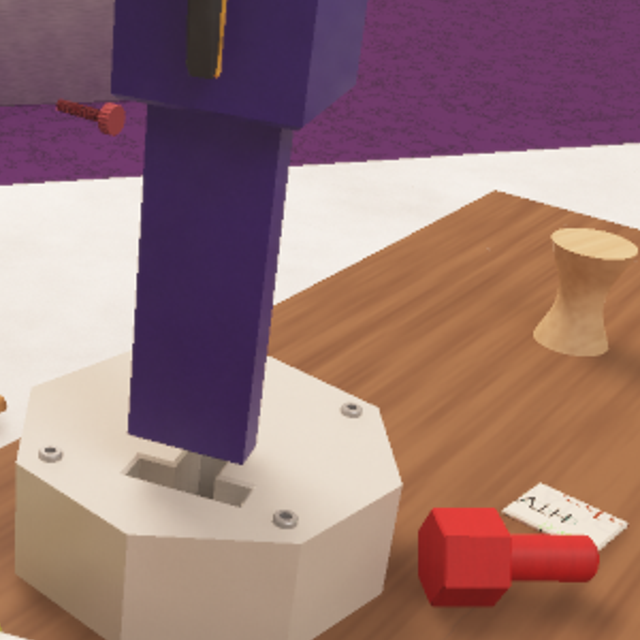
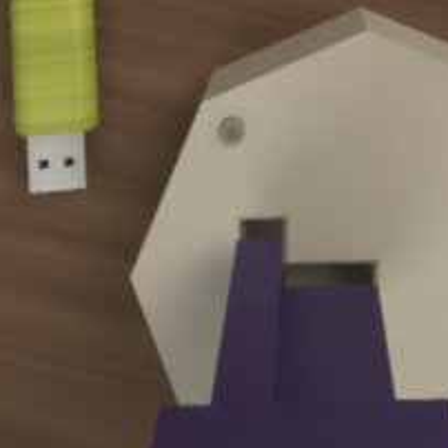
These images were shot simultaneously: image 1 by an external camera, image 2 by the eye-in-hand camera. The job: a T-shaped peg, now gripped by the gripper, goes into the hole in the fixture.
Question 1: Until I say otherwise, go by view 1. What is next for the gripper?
It's lined up and straight, so push it straight in.
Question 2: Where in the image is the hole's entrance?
(202, 460)
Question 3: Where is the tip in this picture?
(206, 424)
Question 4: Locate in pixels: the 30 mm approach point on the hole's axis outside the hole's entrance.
(214, 336)
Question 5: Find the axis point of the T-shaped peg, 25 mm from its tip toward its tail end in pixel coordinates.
(216, 318)
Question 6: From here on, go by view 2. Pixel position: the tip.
(307, 311)
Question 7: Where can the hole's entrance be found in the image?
(307, 291)
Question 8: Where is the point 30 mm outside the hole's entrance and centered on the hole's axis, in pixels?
(307, 364)
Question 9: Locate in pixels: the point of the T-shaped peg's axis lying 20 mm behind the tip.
(307, 361)
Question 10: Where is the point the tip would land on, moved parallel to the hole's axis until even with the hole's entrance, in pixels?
(307, 291)
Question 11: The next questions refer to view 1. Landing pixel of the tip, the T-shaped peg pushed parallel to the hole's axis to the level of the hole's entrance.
(202, 460)
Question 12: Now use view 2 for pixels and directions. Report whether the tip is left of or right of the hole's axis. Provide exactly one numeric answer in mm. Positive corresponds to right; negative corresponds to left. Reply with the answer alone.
0.0
